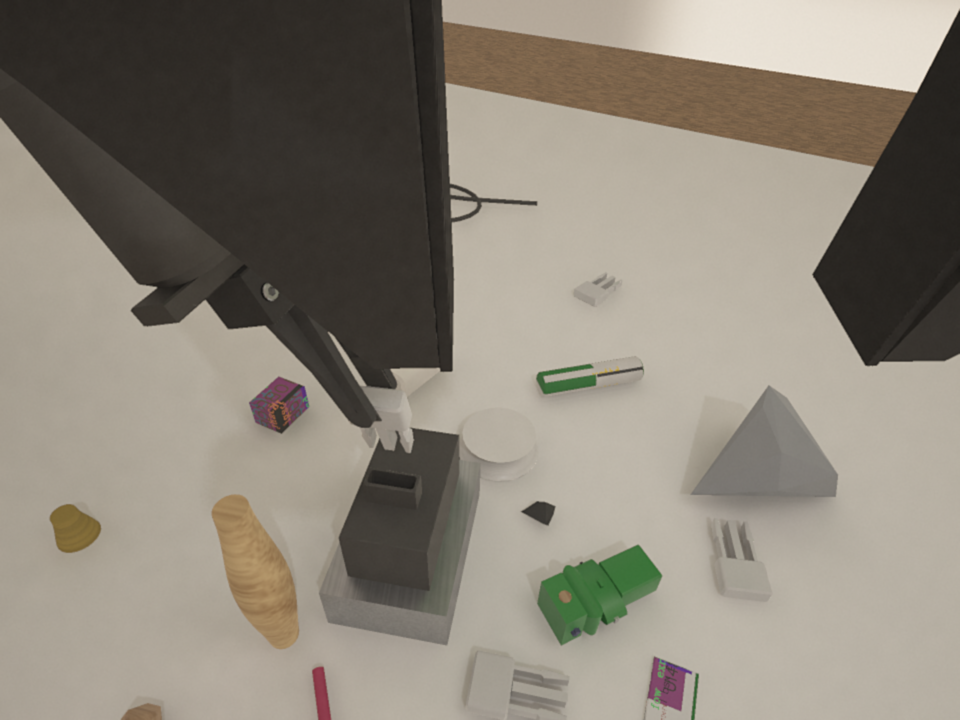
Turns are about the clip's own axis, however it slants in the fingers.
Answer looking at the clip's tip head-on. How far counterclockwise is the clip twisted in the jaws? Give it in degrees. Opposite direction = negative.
-12

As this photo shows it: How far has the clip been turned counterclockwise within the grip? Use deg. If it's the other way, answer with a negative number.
12

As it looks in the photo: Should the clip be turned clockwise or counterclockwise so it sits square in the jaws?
clockwise

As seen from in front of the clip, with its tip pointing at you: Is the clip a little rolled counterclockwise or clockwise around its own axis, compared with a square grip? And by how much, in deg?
12 degrees clockwise
